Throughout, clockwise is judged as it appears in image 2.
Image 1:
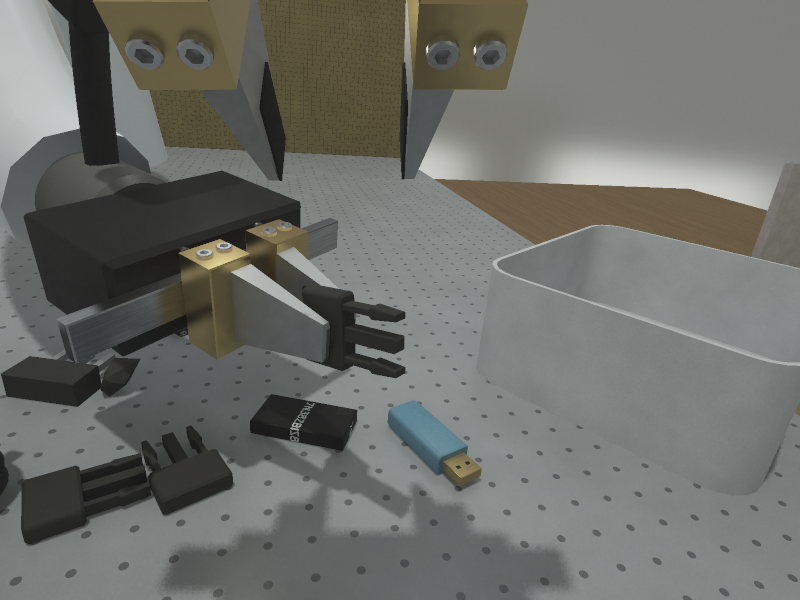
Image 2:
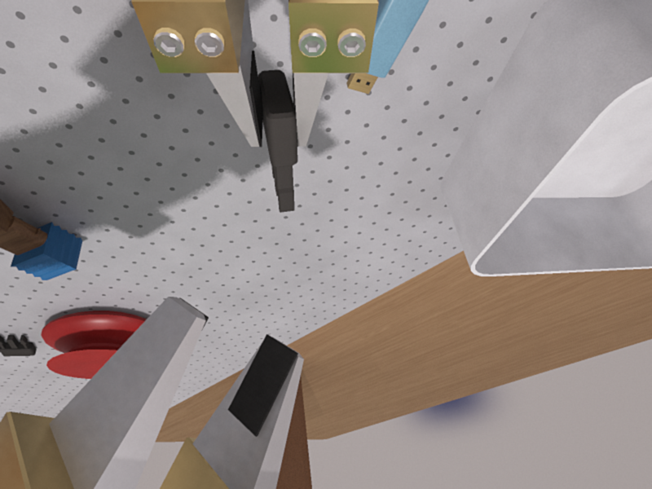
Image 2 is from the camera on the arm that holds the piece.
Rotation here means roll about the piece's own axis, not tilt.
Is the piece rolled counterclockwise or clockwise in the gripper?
Counterclockwise
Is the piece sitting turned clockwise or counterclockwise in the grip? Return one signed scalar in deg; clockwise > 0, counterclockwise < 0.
-9
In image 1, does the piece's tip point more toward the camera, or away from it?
Toward
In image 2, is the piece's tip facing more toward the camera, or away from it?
Away
